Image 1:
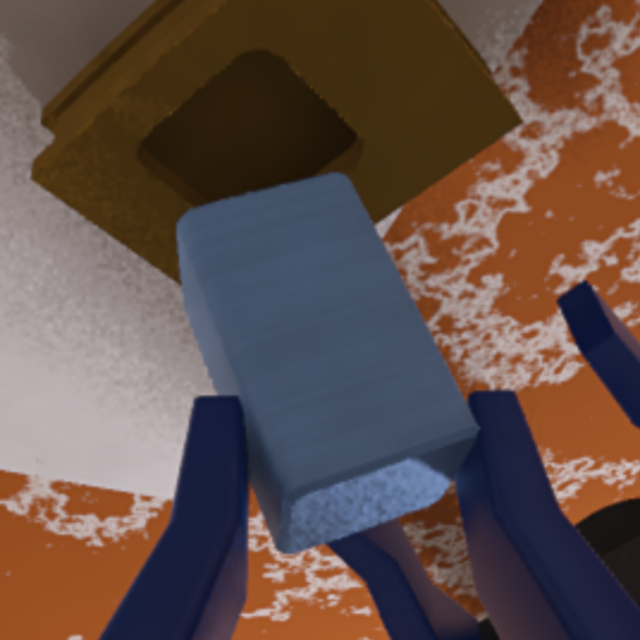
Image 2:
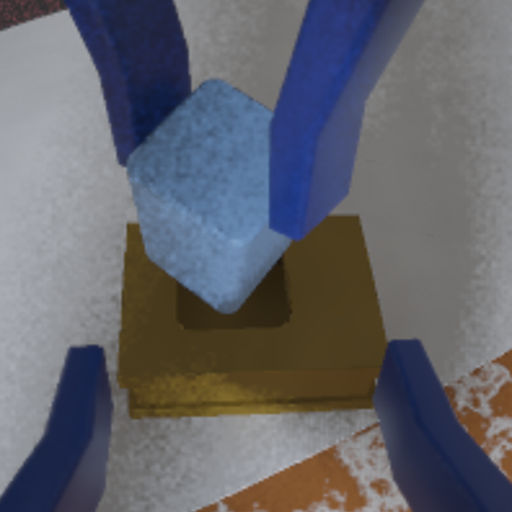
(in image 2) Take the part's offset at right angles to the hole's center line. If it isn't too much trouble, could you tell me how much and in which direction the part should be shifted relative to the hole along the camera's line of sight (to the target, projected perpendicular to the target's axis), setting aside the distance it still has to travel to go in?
4 mm away from the camera
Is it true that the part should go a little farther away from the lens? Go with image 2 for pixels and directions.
Yes
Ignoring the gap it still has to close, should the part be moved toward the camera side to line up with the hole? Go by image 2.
No
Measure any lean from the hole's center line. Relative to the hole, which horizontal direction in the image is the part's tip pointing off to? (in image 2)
Left
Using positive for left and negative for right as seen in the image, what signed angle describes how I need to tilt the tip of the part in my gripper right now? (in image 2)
-2°
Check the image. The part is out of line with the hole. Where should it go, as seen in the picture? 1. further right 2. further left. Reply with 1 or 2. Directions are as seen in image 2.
1
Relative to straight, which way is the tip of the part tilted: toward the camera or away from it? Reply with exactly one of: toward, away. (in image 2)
away
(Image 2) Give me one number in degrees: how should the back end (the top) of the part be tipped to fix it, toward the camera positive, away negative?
-19°
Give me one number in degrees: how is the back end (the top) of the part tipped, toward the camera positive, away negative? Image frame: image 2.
+19°
